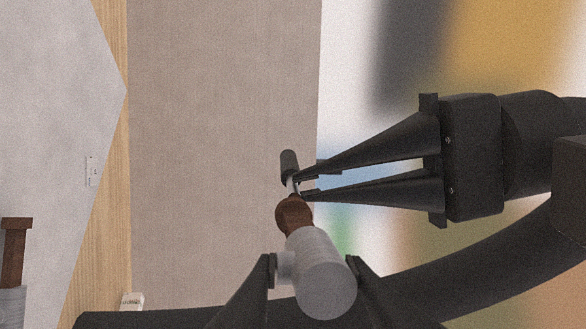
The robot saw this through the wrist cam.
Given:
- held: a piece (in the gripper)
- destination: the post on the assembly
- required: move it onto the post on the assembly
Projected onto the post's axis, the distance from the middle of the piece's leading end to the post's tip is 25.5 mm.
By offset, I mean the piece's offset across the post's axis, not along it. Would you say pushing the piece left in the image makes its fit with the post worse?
Yes
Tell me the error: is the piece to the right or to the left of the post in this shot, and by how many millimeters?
To the left, 2 millimeters
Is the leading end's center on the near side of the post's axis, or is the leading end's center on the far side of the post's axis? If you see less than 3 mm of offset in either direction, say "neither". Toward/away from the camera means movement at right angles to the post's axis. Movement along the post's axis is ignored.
neither
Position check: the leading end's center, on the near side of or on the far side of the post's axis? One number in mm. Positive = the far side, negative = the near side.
+1
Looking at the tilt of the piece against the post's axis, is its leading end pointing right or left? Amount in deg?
Left, 6°
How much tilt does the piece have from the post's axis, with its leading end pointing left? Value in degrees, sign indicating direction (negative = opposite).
+6
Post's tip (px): x=294, y=198
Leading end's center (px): x=292, y=213
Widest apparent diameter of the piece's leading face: 36 px
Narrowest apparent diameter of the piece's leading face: 34 px
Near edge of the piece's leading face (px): x=289, y=196
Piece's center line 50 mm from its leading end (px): x=308, y=249
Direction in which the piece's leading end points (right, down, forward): [-0.13, -0.18, 0.98]
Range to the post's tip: 23.9 cm
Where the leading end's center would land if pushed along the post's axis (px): x=290, y=200
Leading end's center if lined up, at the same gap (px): x=296, y=211
